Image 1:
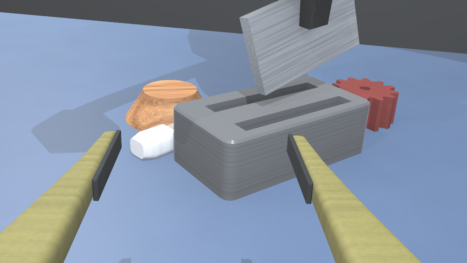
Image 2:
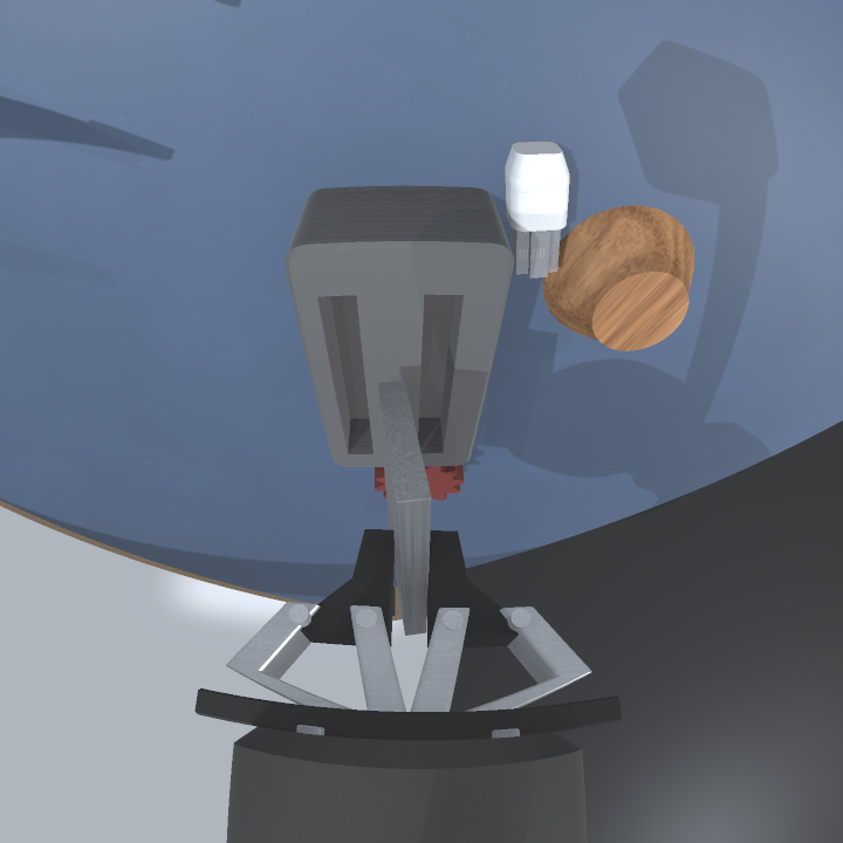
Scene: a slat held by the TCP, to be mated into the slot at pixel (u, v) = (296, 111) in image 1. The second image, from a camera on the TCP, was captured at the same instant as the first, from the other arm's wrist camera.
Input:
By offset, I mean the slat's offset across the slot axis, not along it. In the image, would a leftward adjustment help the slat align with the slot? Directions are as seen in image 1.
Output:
Yes
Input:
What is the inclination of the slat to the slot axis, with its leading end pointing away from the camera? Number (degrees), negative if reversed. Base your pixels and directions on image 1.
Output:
6
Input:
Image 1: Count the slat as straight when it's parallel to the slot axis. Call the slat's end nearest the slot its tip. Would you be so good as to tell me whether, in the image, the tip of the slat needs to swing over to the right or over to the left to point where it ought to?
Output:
It needs to swing 15° over to the left.
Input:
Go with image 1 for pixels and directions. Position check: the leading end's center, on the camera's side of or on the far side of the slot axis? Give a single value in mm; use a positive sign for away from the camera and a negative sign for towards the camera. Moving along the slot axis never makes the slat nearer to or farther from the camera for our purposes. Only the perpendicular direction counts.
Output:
22.0
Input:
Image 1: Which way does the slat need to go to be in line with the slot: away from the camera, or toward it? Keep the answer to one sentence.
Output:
It needs to go toward the camera.
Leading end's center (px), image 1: [310, 67]
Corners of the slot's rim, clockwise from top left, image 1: [233, 123], [339, 95], [352, 101], [246, 130]
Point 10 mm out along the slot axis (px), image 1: [299, 92]
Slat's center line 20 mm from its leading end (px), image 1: [304, 29]
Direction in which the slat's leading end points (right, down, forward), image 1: [0.23, 0.86, 0.46]
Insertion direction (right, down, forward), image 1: [-0.05, 0.91, 0.42]
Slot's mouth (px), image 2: [350, 391]
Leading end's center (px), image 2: [395, 472]
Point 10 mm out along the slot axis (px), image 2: [348, 421]
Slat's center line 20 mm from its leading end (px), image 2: [404, 527]
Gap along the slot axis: 15.5 mm
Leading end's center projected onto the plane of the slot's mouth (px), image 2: [395, 428]
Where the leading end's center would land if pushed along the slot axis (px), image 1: [307, 96]
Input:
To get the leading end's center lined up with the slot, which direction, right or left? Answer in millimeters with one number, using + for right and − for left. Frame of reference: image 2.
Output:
-13.6
